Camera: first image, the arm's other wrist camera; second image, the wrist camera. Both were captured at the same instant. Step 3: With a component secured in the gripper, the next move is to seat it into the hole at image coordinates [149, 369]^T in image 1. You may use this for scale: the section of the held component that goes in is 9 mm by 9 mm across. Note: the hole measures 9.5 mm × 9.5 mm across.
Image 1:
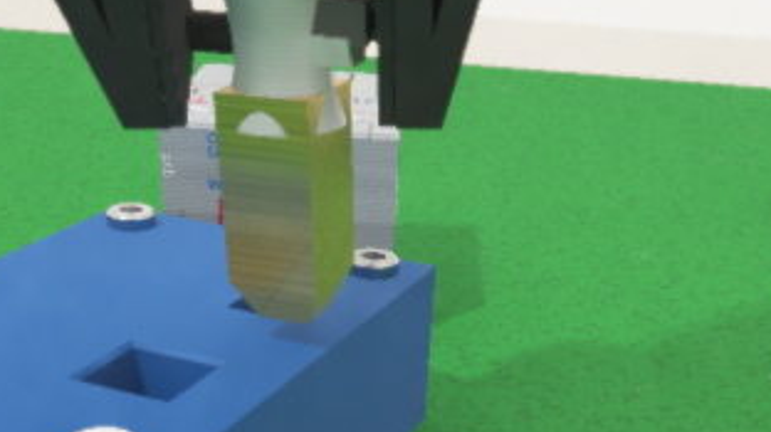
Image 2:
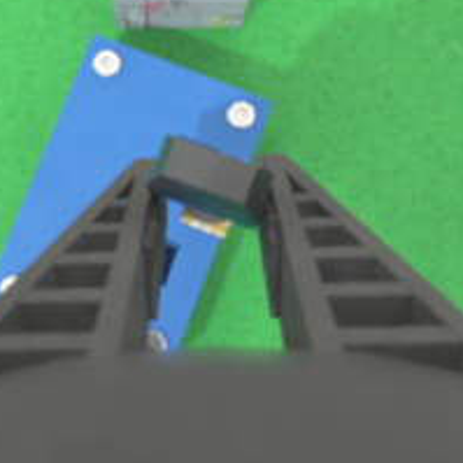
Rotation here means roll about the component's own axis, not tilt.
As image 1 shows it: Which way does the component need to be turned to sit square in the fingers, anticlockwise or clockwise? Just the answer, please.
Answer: Anticlockwise
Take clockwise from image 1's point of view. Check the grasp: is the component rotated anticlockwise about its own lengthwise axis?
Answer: No
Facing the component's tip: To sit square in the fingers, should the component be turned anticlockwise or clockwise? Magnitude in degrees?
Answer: 22° clockwise
